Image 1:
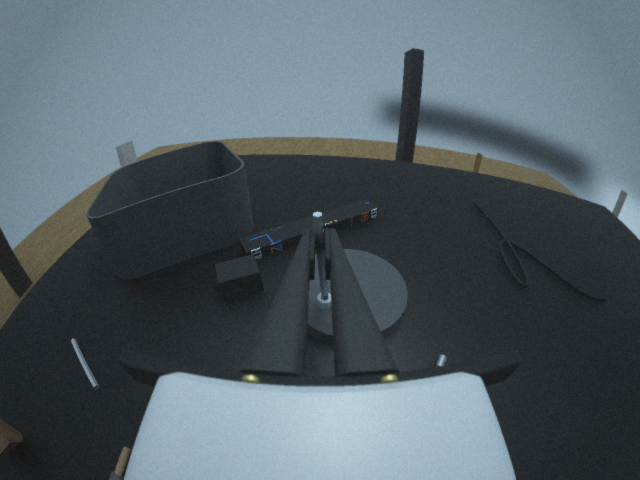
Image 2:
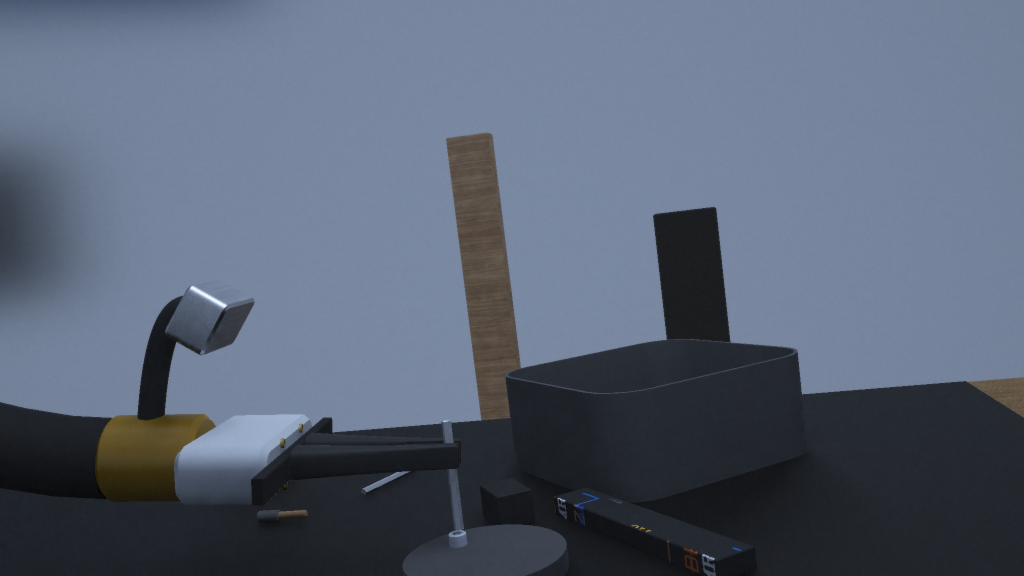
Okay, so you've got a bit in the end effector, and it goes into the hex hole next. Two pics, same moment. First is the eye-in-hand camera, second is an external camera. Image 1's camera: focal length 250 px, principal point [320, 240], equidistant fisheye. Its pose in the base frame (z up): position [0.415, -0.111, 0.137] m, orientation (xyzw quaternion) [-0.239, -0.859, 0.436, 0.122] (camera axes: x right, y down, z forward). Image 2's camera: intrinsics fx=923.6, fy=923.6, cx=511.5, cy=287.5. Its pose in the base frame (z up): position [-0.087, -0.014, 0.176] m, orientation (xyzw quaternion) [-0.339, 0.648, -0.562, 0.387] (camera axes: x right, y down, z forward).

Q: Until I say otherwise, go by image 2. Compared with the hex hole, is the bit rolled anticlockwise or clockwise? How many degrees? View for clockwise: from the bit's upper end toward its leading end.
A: Unclear from this view: somewhere between 20 deg clockwise and 10 deg anticlockwise. I'd look again from closer, or from another side.
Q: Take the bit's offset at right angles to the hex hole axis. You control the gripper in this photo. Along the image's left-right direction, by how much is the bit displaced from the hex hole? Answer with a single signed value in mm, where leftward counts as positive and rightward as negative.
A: -1 mm
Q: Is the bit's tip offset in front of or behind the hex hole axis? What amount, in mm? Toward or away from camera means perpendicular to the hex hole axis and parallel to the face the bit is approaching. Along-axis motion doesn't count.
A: 0 mm
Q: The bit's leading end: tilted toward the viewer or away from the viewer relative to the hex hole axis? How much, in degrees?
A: toward, 4 deg
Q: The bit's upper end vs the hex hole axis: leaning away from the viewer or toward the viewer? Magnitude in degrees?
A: away, 4 deg
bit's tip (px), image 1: [324, 293]
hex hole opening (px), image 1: [324, 297]
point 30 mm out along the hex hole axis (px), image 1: [325, 261]
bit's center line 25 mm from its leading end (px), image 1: [322, 264]
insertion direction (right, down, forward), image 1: [0.00, 0.81, 0.59]
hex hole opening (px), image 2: [457, 533]
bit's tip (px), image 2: [459, 529]
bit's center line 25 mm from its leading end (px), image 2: [453, 482]
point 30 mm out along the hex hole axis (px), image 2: [449, 477]
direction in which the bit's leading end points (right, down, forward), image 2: [0.12, 0.99, -0.01]
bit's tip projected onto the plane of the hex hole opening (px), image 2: [459, 532]
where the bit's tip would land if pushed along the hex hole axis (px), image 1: [324, 295]
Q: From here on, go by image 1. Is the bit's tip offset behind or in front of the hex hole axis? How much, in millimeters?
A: behind, 1 mm
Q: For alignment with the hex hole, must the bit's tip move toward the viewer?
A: yes
